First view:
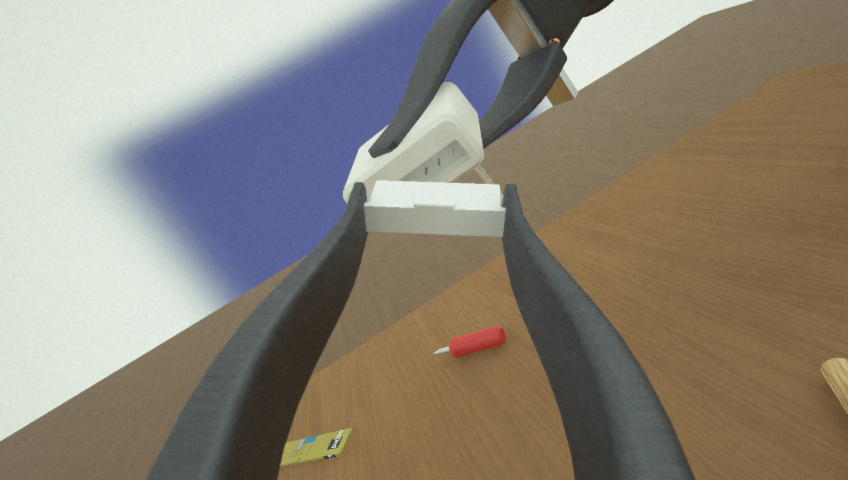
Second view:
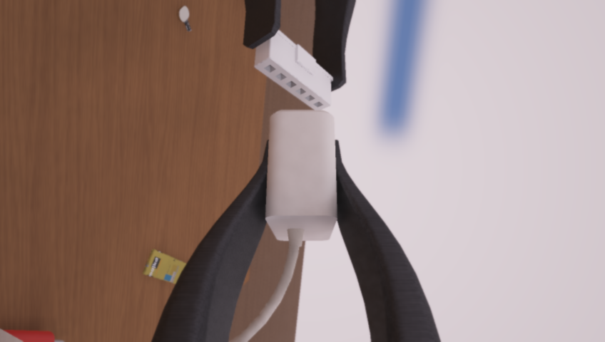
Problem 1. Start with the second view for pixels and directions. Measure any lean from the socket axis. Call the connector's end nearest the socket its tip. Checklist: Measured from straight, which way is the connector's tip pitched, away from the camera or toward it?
The tip is pitched 3.0° toward the camera.
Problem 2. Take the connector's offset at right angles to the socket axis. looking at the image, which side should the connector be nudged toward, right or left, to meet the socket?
right
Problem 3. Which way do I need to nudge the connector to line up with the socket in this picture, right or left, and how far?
Right, 0.6 mm
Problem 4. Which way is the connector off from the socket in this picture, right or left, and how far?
Left, 0.6 mm
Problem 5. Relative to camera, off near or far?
Near
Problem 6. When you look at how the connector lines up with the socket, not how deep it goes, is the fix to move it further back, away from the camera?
Yes
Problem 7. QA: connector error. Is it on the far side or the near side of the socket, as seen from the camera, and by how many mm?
Near side, 8.3 mm
